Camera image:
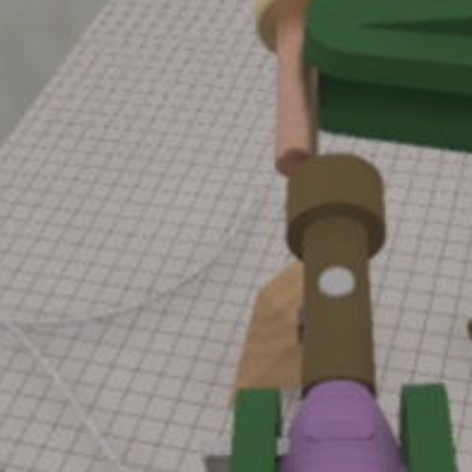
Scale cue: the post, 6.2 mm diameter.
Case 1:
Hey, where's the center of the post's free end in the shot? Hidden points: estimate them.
(296, 166)

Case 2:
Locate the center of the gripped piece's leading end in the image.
(334, 187)

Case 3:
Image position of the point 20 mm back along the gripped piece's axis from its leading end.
(337, 309)

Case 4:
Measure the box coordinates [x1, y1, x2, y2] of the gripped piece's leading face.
[286, 150, 383, 221]

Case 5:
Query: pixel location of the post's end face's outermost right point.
(319, 165)

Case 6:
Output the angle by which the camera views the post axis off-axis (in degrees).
47

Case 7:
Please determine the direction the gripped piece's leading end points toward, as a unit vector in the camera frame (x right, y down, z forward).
[0.02, -0.89, 0.46]

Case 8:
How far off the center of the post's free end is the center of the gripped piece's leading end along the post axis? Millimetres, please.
4.5 mm

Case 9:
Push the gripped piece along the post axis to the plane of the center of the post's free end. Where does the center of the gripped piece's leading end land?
(334, 162)

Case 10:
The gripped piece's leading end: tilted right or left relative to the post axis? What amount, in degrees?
0 degrees

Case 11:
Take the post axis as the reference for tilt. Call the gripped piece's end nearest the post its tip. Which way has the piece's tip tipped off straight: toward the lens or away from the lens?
Away from the lens, by 2°.

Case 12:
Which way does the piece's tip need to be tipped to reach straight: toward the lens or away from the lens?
Toward the lens, by 2°.

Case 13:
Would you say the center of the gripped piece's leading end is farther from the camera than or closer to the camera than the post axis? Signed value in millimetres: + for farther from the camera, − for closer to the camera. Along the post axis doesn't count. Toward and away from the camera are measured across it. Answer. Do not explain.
-0.6
